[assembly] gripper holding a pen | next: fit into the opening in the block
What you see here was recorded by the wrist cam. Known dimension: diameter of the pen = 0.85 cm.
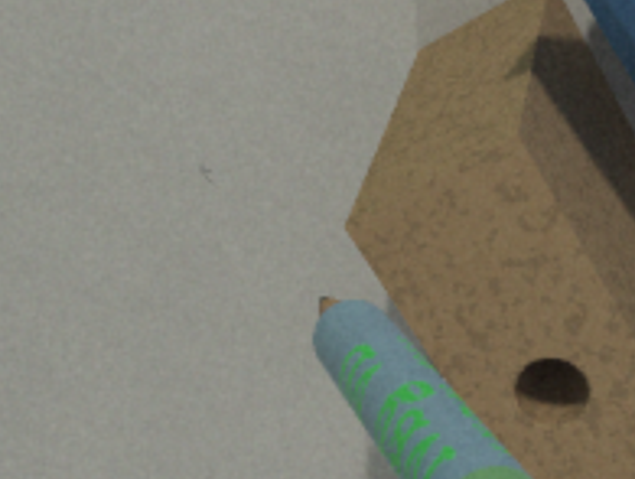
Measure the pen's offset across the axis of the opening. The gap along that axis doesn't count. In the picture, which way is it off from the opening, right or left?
left
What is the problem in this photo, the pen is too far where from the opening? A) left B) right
A
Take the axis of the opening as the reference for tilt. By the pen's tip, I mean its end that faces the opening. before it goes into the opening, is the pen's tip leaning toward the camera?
no
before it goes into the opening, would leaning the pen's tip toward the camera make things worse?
no
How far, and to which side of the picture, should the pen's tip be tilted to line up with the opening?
17° to the right
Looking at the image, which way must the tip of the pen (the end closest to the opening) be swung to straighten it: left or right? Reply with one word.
right
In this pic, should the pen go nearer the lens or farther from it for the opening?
Farther
